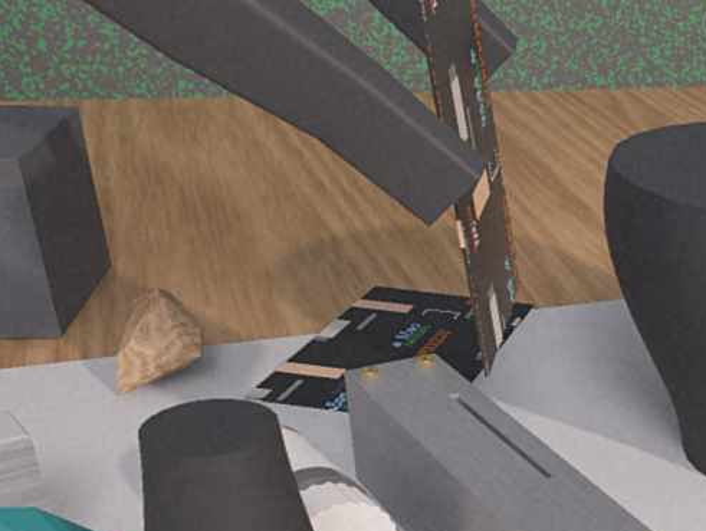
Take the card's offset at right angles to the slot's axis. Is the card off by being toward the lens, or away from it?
Away from the lens, 1.8 mm.
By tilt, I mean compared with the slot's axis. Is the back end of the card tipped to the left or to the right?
left
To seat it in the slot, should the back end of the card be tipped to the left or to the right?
right
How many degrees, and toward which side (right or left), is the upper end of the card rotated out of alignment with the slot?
7° to the left
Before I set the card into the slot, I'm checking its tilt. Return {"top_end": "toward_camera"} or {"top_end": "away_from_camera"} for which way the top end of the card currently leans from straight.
{"top_end": "toward_camera"}
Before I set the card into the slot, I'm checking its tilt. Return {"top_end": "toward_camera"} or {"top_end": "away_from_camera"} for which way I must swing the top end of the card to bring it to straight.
{"top_end": "away_from_camera"}
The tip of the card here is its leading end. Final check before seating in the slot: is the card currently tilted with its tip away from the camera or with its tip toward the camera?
It is tilted with its tip 3° away from the camera.
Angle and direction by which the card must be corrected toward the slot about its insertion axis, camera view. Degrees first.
36° counterclockwise
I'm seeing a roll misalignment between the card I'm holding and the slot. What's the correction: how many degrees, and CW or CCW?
36° CCW
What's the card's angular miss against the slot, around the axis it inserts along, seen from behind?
36 degrees clockwise
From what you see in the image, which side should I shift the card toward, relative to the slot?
The left
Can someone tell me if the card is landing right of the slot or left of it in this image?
It's landing right of it.
